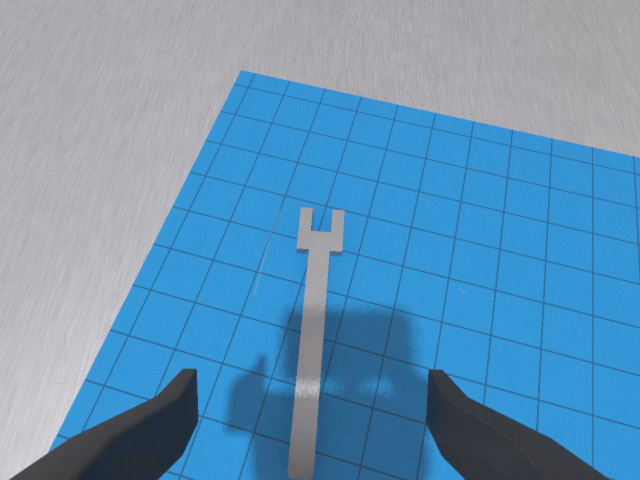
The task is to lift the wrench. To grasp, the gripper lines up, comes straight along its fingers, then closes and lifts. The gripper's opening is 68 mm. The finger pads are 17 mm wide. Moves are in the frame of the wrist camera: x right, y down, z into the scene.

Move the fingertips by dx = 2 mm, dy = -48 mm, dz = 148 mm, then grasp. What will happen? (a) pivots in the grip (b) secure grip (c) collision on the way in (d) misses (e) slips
e
